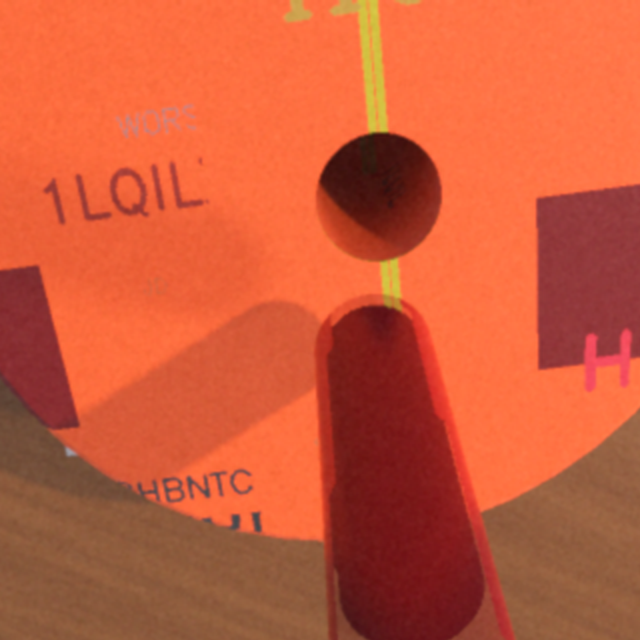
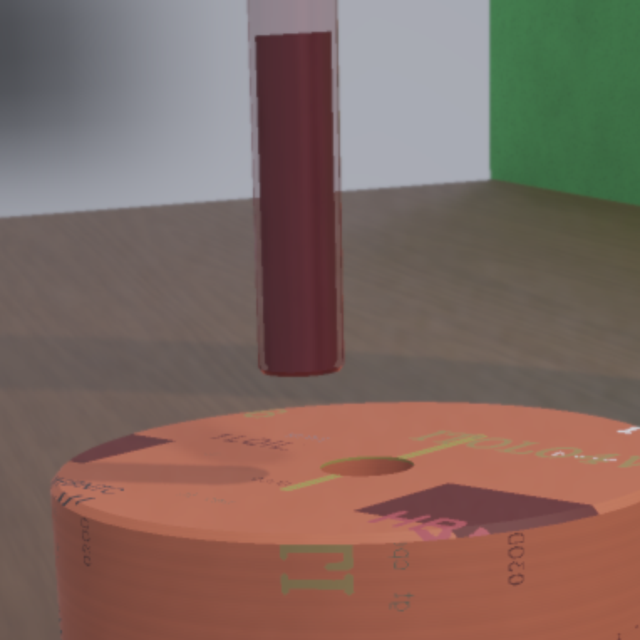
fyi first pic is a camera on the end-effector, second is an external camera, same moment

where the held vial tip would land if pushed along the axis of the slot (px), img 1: (364, 296)
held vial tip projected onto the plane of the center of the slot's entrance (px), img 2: (304, 477)
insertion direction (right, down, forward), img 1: [0.00, -0.58, 0.81]
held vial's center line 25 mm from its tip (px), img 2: (297, 232)
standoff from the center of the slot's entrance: 20.1 mm
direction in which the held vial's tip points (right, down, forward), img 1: [0.00, -0.57, 0.82]
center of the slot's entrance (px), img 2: (366, 466)
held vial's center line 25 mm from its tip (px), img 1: (385, 429)
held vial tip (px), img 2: (301, 370)
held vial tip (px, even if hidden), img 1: (372, 349)
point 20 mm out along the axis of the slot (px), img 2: (364, 361)
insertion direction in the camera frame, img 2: [0.07, 0.95, 0.29]
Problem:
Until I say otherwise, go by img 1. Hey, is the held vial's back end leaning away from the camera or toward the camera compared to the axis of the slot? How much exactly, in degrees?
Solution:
toward, 1°
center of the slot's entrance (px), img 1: (378, 198)
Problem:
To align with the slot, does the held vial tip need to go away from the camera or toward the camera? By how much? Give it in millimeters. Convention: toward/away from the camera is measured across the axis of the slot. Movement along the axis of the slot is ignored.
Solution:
toward, 13.3 mm
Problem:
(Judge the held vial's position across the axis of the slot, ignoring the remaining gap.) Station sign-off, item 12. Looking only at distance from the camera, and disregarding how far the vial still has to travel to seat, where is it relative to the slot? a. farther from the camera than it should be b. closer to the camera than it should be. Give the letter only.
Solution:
a
